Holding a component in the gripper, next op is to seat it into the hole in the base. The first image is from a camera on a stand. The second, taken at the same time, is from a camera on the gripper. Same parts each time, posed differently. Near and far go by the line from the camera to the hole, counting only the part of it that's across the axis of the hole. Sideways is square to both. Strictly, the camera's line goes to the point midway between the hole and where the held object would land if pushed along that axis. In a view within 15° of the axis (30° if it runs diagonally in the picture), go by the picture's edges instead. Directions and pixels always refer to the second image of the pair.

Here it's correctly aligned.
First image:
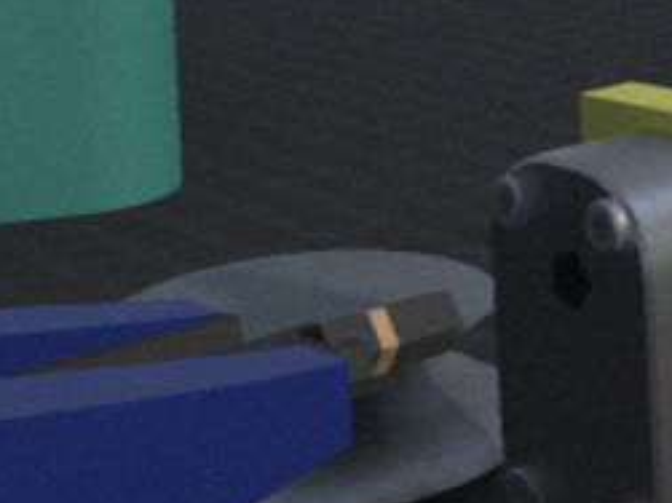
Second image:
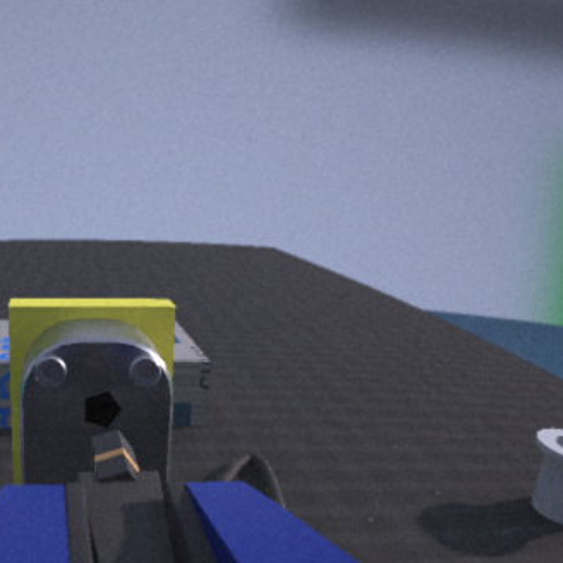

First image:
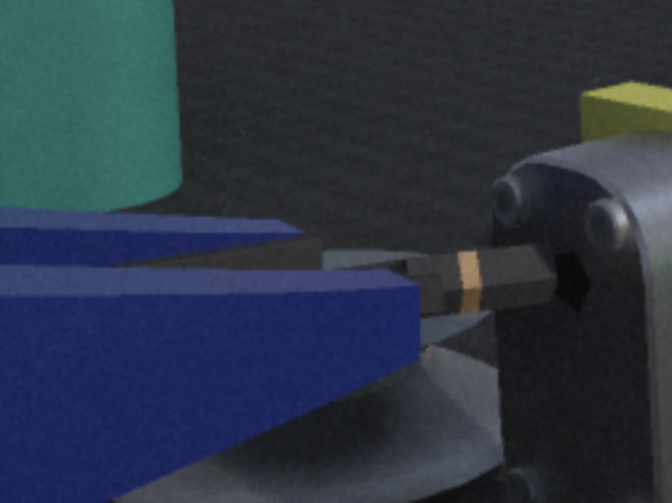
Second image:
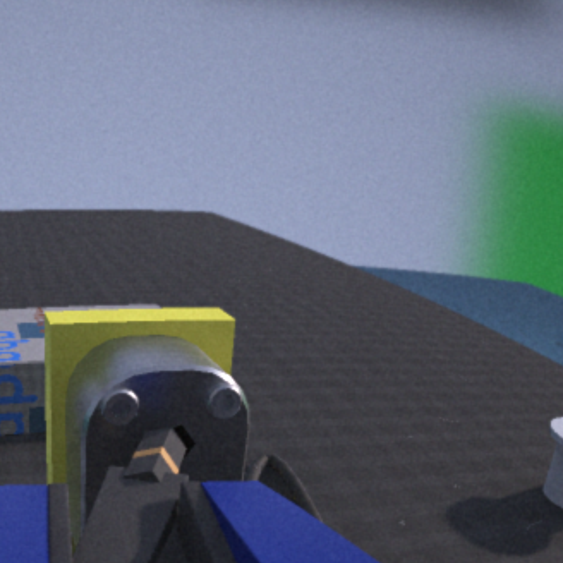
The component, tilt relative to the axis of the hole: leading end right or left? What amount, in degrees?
21.1° right
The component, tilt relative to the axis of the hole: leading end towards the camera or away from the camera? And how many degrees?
15.2° away
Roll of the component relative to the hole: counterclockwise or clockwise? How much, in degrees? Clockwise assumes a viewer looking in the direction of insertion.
1.1° counterclockwise
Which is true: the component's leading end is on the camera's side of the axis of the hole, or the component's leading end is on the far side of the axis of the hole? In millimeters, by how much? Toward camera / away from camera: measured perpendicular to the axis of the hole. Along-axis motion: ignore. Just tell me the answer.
1.9 mm to the camera's side
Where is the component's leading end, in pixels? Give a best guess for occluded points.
[164, 443]

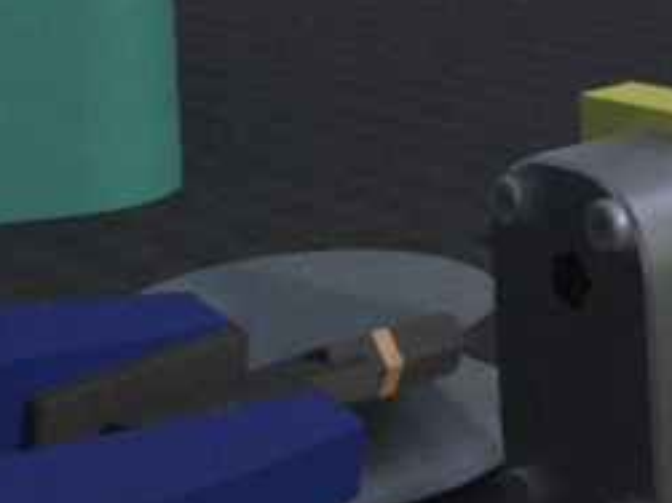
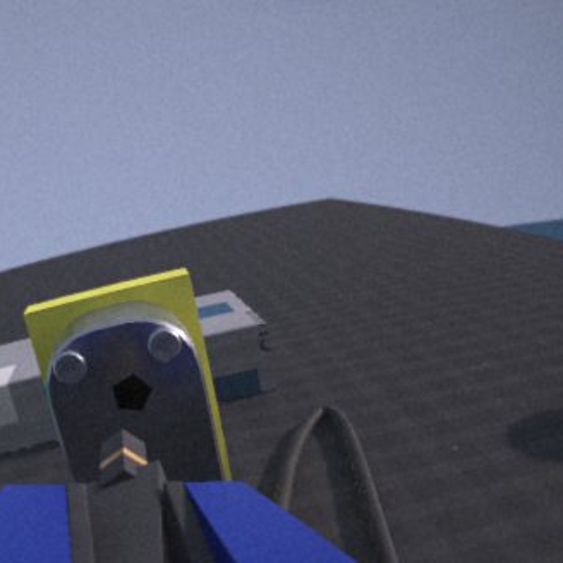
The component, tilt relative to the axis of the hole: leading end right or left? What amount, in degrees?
0.0°
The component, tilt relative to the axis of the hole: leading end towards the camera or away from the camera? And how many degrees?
0.0°
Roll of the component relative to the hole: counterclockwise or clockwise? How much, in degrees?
6.1° counterclockwise
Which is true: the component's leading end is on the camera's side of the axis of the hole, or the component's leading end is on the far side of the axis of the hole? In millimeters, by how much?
3.8 mm to the far side
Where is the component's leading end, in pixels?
[122, 447]

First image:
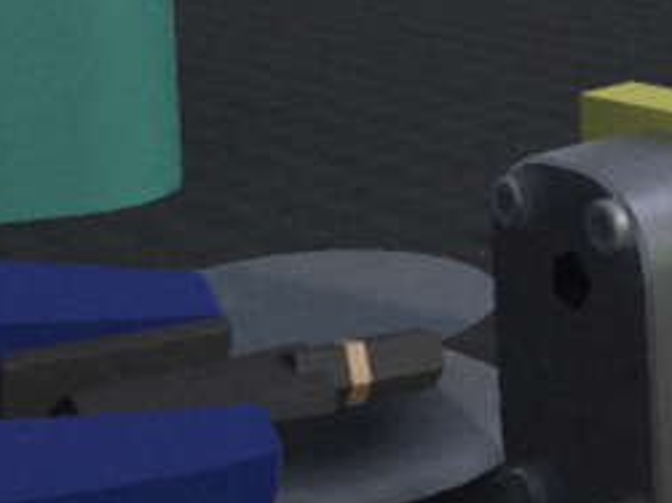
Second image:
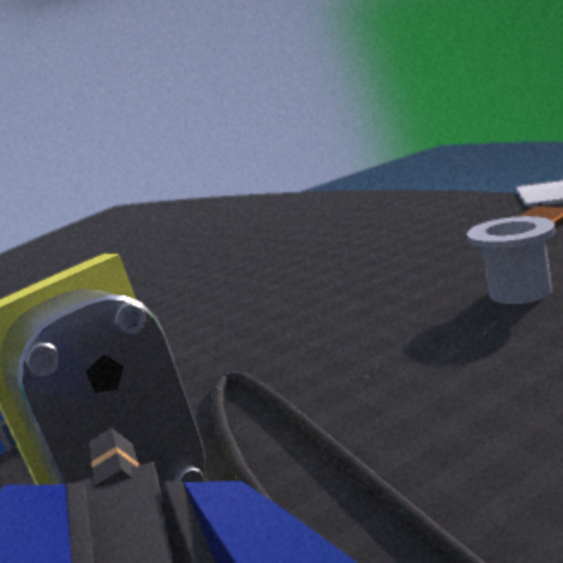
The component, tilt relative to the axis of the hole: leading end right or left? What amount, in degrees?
14.5° right
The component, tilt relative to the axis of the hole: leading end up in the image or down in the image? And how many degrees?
5.0° up
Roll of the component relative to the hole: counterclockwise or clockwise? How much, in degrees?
6.6° clockwise
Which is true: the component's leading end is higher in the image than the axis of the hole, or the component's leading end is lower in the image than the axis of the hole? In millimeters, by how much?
8.2 mm lower
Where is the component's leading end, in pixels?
[109, 446]

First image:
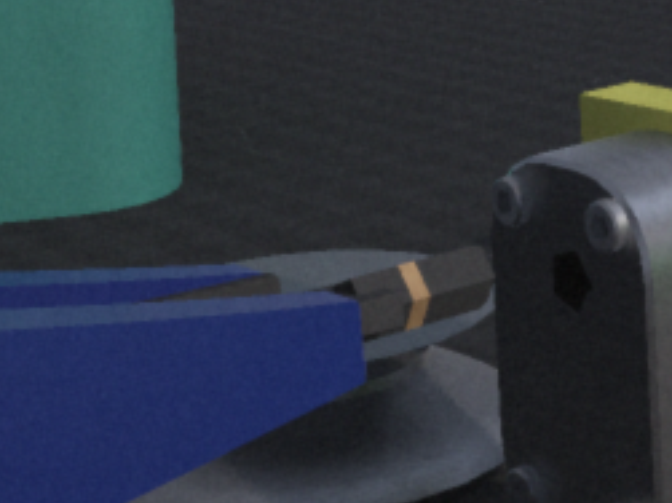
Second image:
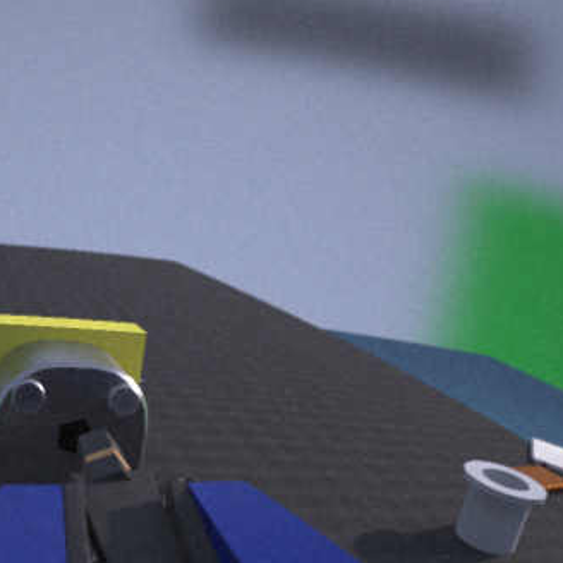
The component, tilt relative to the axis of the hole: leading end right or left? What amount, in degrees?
3.1° right
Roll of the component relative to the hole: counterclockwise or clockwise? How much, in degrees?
5.9° counterclockwise
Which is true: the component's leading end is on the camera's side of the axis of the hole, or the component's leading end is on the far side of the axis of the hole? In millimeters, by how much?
2.9 mm to the camera's side
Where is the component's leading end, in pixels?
[95, 445]

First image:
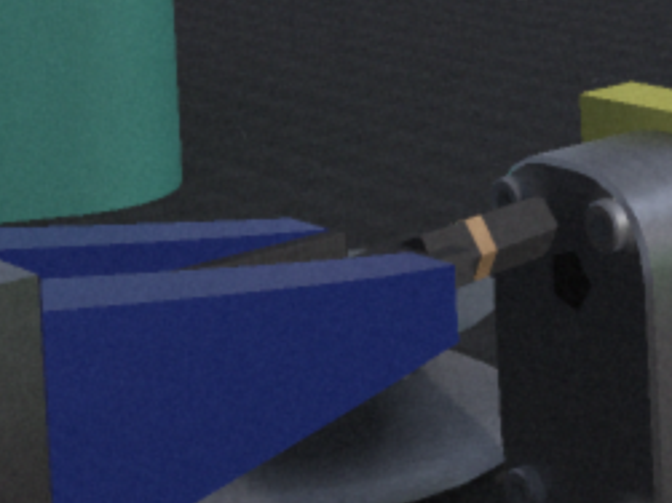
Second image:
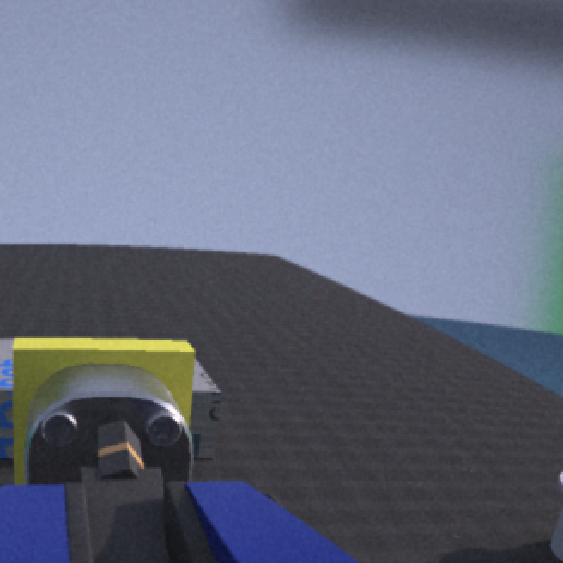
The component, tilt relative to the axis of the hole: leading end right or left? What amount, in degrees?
3.6° right
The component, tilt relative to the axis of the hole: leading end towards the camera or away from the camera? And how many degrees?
3.9° towards
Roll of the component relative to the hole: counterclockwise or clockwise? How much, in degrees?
1.0° counterclockwise
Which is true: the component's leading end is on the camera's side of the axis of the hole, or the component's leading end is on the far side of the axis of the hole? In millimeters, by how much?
6.9 mm to the camera's side
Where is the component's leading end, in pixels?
[115, 436]
